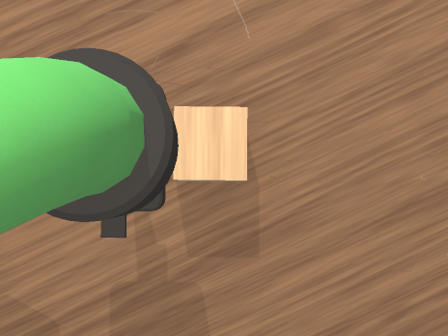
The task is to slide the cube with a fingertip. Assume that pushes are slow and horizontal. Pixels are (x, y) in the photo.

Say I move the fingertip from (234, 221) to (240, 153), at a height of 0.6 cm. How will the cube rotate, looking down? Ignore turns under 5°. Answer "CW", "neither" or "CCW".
CCW
